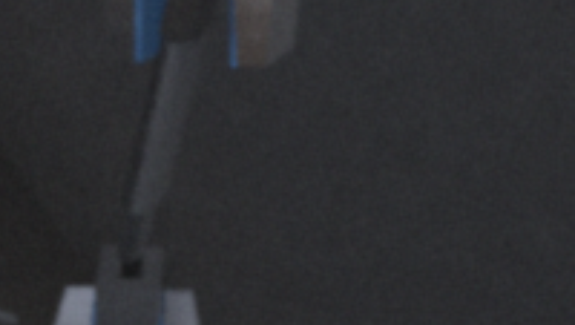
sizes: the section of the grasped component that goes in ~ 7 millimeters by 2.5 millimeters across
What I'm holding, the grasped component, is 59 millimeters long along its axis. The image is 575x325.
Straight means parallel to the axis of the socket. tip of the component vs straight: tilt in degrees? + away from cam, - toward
+9°

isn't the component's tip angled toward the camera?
no

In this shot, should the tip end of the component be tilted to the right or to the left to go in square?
It should be tilted to the right.

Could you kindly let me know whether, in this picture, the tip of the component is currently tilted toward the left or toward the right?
The tip is tilted toward the left.
